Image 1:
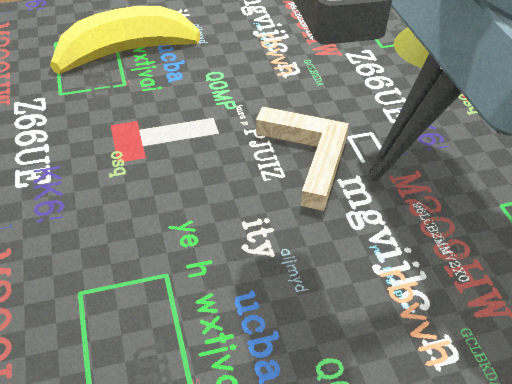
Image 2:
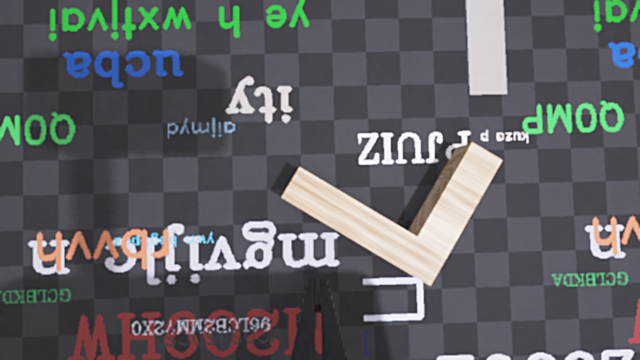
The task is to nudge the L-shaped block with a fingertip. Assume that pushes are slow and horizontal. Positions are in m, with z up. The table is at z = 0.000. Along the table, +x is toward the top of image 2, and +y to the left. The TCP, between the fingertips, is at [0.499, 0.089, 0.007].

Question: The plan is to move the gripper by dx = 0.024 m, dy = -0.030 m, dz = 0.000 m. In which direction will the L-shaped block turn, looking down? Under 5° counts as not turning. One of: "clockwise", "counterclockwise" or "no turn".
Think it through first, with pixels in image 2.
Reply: The push goes from [317, 280] to [380, 228].
In image 2, it goes mostly right.
The center of mass is at [397, 213].
The push's line passes through the center of mass.
Pushing right, through the center of mass, slides it with almost no turn.
Answer: no turn
